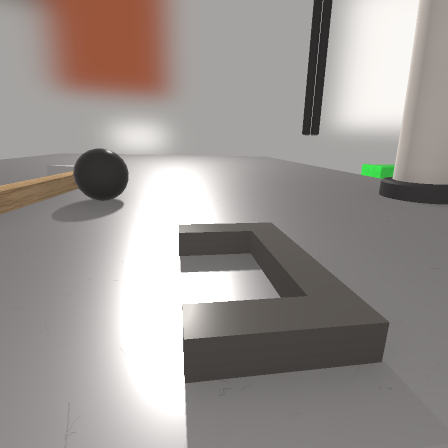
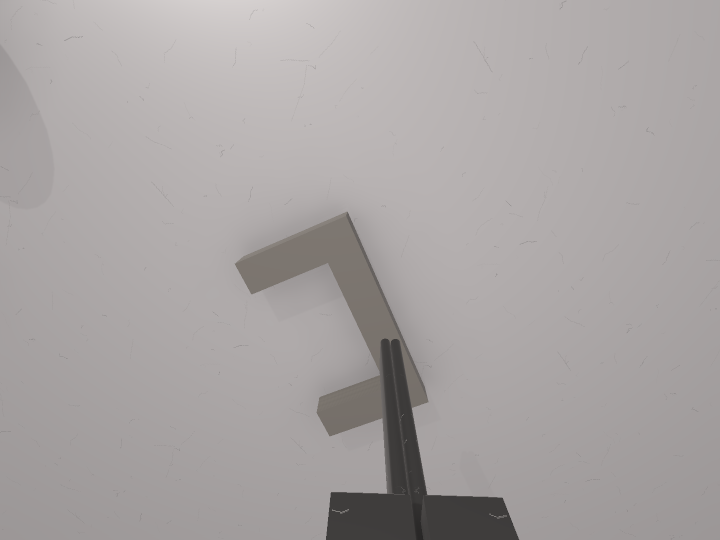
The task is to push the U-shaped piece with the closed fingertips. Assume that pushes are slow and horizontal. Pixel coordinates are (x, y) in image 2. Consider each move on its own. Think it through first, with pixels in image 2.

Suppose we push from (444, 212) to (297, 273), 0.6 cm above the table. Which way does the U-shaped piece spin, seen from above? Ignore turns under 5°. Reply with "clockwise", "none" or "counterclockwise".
Center of mass: (352, 325)
Looking along the push, its line passes 3.5 cm right of the center of mass.
Pushing on the right turns it counterclockwise.
Answer: counterclockwise

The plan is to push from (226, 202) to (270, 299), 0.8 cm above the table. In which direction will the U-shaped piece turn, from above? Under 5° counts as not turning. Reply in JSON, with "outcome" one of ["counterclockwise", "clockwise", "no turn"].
Center of mass: (352, 325)
Looking along the push, its line passes 3.3 cm right of the center of mass.
Pushing on the right turns it counterclockwise.
Answer: {"outcome": "counterclockwise"}

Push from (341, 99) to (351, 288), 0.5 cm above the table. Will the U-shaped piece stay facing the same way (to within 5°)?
Center of mass: (352, 325)
Looking along the push, its line passes 0.1 cm left of the center of mass.
That leaves almost no lever to turn it.
Answer: Yes

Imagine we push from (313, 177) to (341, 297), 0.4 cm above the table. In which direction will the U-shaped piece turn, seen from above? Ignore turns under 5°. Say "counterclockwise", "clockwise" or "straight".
Center of mass: (352, 325)
Looking along the push, its line passes 0.2 cm right of the center of mass.
That leaves almost no lever to turn it.
Answer: straight

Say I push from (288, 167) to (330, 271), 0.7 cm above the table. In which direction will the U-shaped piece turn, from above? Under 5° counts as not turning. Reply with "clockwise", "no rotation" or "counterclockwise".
Center of mass: (352, 325)
The line of the push goes through the center of mass.
That leaves almost no lever to turn it.
Answer: no rotation

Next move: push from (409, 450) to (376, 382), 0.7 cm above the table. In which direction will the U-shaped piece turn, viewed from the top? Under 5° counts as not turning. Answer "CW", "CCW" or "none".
Center of mass: (352, 325)
Looking along the push, its line passes 0.1 cm left of the center of mass.
That leaves almost no lever to turn it.
Answer: none

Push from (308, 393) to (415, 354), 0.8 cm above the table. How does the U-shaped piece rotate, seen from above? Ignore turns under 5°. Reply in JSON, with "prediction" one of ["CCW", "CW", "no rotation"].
Center of mass: (352, 325)
Looking along the push, its line passes 2.7 cm right of the center of mass.
Pushing on the right turns it counterclockwise.
Answer: {"prediction": "CCW"}

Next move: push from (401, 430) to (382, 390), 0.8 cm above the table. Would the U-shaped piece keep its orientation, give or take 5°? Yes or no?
Center of mass: (352, 325)
The line of the push goes through the center of mass.
That leaves almost no lever to turn it.
Answer: Yes
